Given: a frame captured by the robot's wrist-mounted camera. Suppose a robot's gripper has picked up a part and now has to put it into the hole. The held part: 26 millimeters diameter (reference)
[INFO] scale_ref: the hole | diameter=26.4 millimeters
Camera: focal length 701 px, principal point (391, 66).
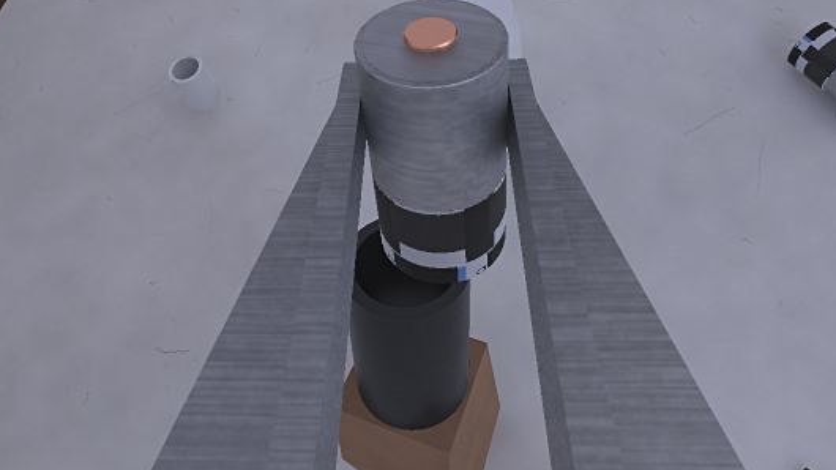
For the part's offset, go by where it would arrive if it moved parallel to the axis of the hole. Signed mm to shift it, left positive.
9 mm
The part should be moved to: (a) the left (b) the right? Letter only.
a
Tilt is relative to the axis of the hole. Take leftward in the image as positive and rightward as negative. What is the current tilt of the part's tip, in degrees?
-2°
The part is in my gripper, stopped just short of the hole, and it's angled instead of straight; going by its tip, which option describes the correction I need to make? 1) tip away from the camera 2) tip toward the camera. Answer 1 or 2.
2
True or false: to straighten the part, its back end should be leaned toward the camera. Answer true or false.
false
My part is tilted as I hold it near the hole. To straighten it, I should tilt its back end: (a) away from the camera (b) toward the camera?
a
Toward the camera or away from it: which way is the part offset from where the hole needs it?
Toward
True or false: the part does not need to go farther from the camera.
False
